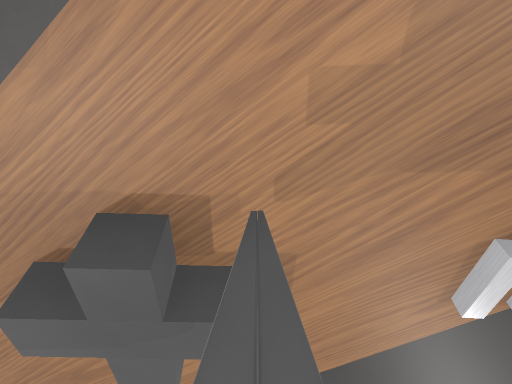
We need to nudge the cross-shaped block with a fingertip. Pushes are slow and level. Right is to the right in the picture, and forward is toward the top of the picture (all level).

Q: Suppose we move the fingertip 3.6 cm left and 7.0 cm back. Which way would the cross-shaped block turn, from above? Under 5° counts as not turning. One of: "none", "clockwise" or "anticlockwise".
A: clockwise
